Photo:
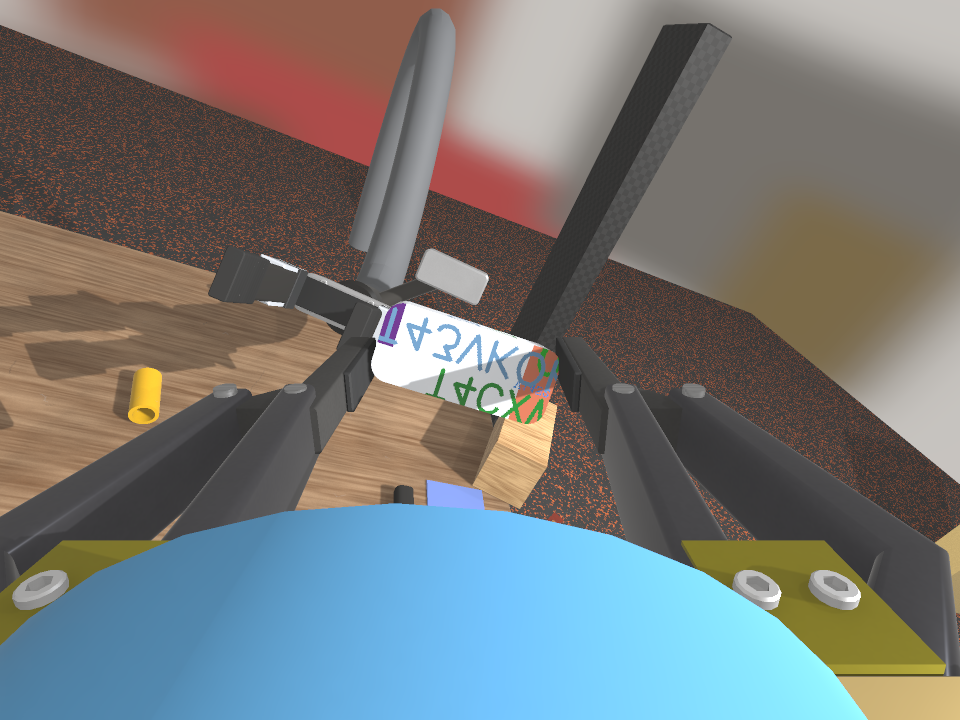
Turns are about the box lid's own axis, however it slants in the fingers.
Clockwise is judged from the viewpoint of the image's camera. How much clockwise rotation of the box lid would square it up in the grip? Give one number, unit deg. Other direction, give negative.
-19
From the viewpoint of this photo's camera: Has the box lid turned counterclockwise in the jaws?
No
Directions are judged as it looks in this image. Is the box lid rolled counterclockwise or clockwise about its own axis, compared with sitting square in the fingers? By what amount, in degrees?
Clockwise, 19°
